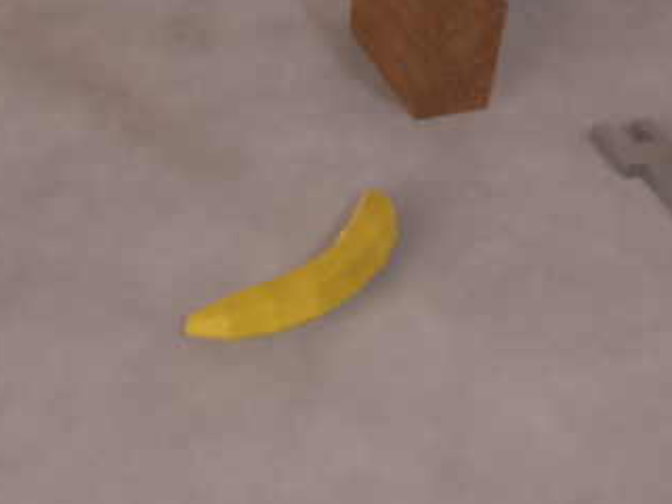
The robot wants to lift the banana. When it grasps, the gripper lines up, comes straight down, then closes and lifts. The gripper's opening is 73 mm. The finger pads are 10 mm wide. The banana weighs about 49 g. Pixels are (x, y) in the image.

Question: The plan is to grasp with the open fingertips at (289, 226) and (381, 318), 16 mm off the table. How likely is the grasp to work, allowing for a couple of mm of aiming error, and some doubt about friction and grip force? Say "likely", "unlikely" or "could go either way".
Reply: could go either way
